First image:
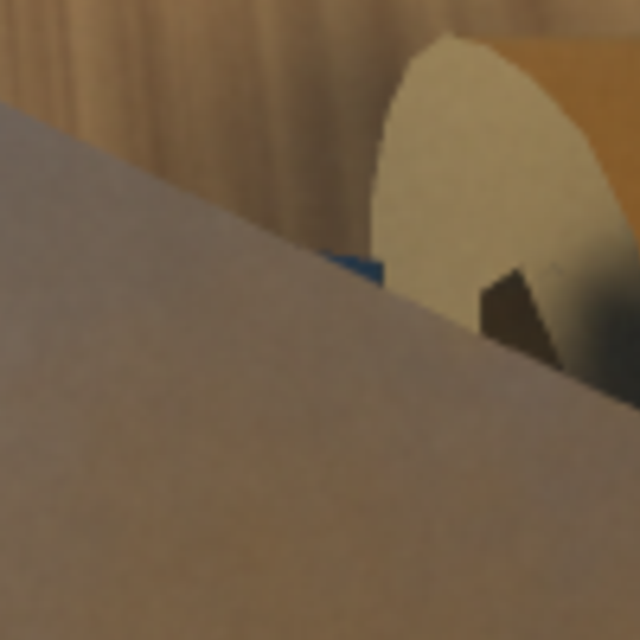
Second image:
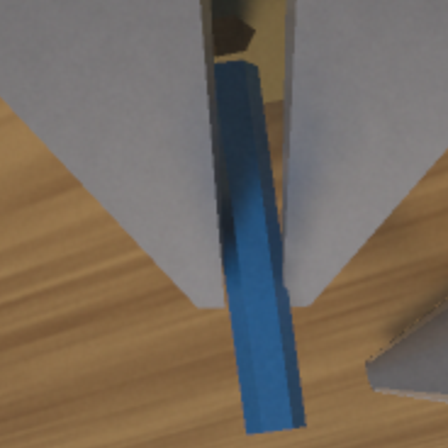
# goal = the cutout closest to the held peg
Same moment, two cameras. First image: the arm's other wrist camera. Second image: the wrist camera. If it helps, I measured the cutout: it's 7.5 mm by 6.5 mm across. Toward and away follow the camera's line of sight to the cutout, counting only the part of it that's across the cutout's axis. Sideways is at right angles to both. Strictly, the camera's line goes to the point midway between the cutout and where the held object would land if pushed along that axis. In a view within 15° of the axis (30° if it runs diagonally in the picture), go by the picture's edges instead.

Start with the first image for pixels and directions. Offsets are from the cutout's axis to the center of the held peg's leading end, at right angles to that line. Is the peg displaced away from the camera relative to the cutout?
Yes
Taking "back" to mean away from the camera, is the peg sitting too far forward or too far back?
too far back
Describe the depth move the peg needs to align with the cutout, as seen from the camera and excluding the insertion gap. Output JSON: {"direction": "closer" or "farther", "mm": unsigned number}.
{"direction": "closer", "mm": 1.0}
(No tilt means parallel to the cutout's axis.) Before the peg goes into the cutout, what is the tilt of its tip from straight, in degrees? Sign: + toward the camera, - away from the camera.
+18.8°
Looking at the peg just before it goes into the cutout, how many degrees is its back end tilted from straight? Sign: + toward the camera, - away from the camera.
-18.8°
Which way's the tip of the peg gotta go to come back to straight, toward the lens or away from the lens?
Away
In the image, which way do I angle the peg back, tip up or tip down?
Tip up
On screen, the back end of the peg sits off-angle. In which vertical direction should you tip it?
Down
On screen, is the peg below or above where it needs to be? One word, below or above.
above
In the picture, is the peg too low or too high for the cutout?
It's too high in the picture.
